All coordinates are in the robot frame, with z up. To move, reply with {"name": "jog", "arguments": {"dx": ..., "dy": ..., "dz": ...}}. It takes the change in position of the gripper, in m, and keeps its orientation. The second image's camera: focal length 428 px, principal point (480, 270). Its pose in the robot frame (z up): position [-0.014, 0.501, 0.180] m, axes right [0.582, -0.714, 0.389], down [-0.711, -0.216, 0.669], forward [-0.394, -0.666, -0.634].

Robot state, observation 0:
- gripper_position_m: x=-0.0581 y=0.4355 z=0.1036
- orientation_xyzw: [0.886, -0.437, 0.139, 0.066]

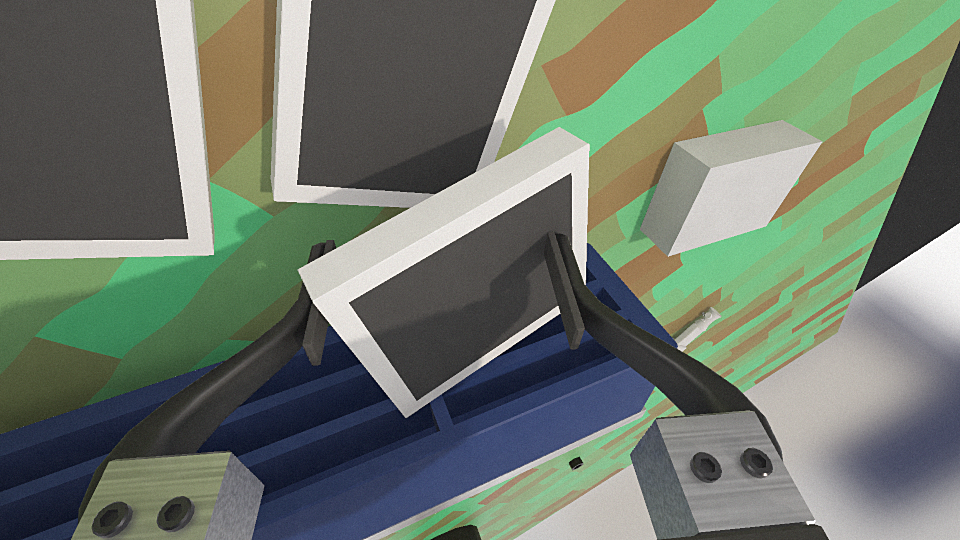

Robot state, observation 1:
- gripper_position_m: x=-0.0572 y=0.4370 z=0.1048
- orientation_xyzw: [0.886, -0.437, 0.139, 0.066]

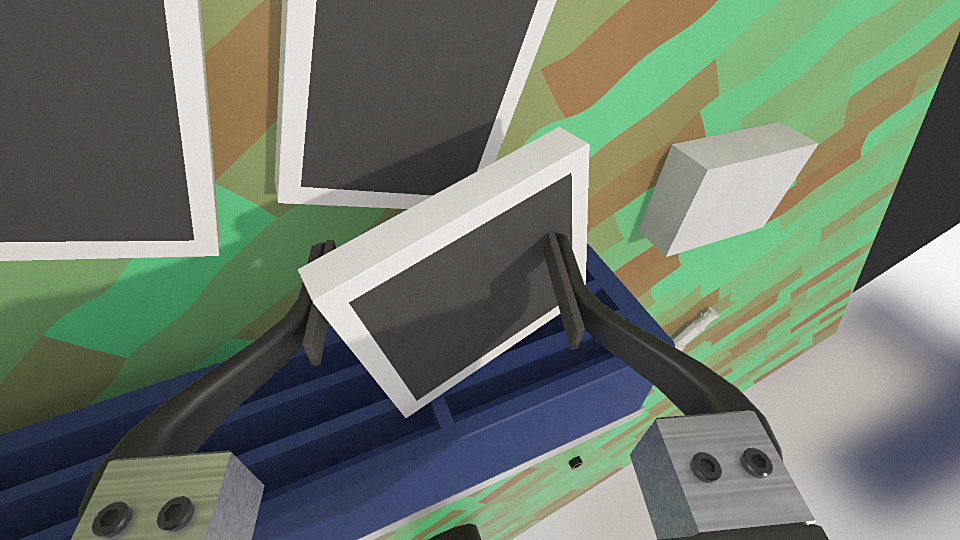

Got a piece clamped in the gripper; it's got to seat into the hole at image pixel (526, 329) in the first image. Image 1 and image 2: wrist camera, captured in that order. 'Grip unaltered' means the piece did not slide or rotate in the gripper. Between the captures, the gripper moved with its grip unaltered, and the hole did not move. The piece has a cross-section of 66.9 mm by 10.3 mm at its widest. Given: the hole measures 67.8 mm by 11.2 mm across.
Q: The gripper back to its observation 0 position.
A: {"name": "jog", "arguments": {"dx": -0.0009, "dy": -0.0015, "dz": -0.0012}}

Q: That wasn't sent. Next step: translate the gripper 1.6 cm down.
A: {"name": "jog", "arguments": {"dx": 0.0000, "dy": 0.0000, "dz": -0.0160}}
